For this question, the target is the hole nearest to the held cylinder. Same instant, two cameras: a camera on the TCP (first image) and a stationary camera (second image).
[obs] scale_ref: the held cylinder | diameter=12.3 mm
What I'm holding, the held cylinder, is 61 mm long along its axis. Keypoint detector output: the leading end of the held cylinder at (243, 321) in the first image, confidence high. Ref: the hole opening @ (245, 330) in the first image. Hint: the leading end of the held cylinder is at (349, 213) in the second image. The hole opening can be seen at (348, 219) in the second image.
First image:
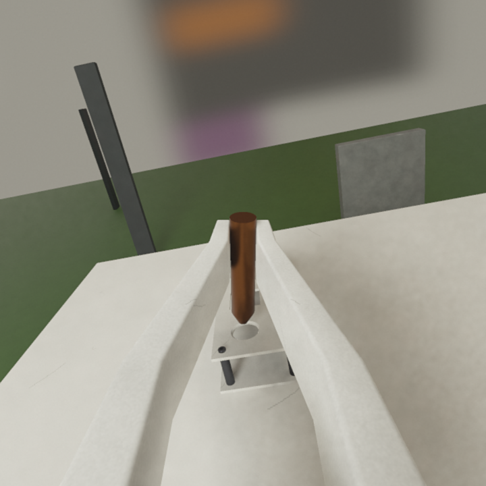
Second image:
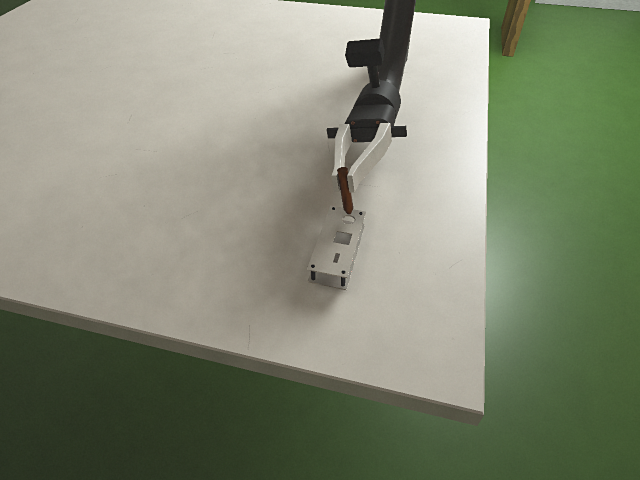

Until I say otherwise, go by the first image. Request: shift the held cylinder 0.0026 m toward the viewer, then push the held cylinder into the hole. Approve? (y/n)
No. That move goes the wrong way. Tilt the held cylinder's tail end 10 degrees to the left and 7 degrees away from the viewer, pivoting on its tip. Move the held cylinder 0.0026 m away from the viewer. Then slide it straight in.
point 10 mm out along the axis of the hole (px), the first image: (241, 315)
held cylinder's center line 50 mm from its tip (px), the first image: (243, 239)
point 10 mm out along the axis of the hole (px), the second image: (348, 213)
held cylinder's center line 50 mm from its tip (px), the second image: (343, 178)
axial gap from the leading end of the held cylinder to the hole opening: 0.0079 m
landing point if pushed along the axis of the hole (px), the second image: (348, 218)
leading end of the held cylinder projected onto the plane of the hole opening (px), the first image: (245, 333)
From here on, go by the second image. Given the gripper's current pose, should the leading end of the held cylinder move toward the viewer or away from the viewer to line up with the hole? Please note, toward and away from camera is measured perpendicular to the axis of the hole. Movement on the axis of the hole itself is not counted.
toward
